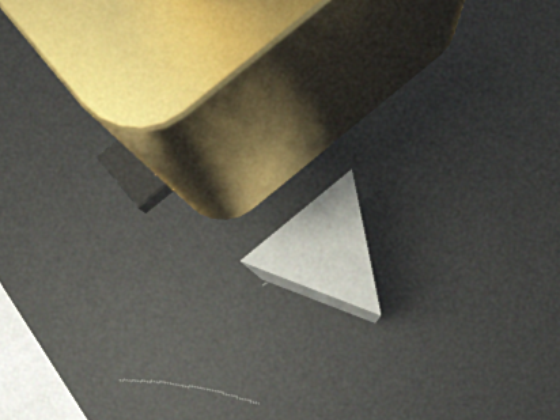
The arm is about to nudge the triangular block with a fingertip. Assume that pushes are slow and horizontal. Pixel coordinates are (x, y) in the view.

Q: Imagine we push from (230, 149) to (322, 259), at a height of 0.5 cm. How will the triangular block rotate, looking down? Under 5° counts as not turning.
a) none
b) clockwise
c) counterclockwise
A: a
